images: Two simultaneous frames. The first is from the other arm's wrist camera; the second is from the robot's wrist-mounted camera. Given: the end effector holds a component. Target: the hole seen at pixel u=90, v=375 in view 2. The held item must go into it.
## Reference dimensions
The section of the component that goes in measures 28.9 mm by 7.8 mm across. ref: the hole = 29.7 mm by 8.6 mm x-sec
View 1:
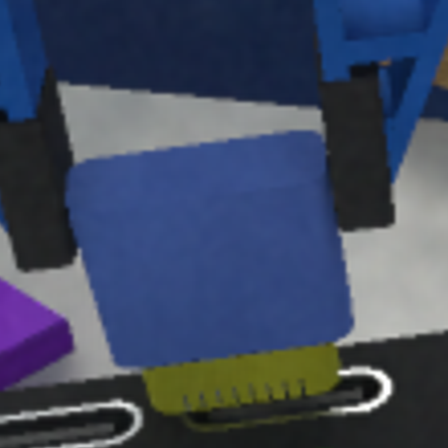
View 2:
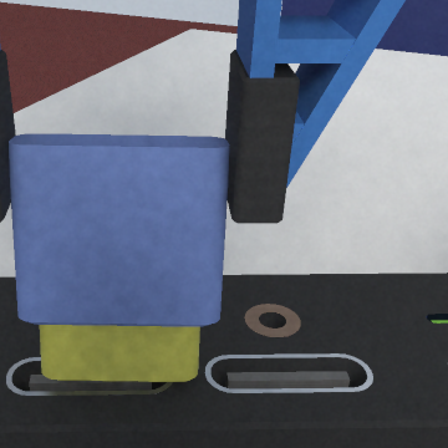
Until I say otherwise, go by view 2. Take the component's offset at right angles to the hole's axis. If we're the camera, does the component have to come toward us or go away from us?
away from us

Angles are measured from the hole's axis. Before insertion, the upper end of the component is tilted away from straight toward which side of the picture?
Right

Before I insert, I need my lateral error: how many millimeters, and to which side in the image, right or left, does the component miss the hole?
5.5 mm, right

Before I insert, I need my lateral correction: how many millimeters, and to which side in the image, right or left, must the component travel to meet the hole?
5.5 mm, left

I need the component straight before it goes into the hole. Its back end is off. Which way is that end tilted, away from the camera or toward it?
Away from the camera.

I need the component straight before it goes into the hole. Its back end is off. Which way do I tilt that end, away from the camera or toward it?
Toward the camera.
